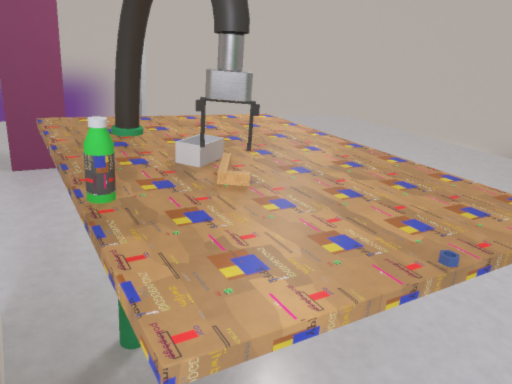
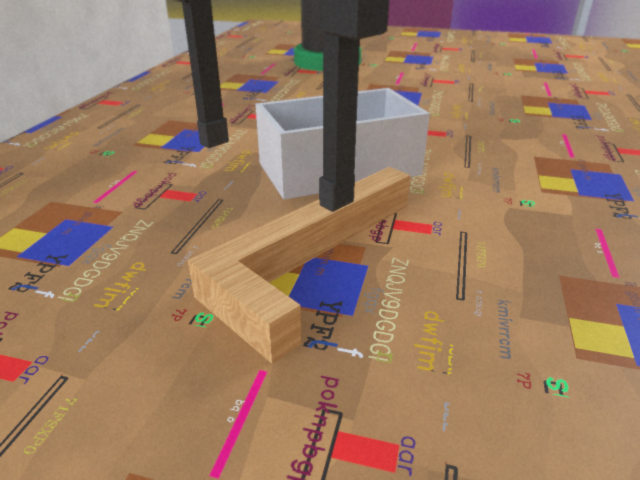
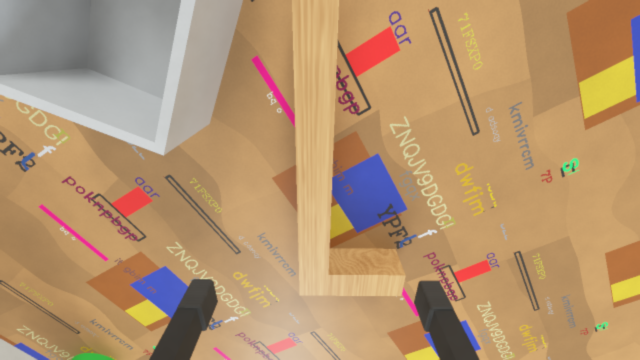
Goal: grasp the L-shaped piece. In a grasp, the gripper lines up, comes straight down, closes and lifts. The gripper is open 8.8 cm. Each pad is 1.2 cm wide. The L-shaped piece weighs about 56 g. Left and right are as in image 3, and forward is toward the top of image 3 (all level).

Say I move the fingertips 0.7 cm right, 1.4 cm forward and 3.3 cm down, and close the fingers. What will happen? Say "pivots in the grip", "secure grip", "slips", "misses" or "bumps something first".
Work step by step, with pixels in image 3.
Open fingertips: (246, 221) and (412, 222)
Their height above the table: 3.0 cm
Way in: clear.
Between the pads: nothing. They close 0.6 cm short of it.
Answer: misses

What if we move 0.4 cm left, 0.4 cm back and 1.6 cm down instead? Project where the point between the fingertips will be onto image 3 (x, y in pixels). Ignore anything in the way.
(308, 270)

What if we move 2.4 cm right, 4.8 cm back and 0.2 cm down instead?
(362, 353)

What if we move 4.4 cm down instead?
(316, 230)

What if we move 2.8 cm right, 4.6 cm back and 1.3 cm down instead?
(367, 330)

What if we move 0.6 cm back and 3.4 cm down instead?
(316, 251)

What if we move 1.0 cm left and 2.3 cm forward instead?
(291, 250)

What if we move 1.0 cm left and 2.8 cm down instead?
(298, 249)

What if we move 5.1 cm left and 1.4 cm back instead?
(207, 314)
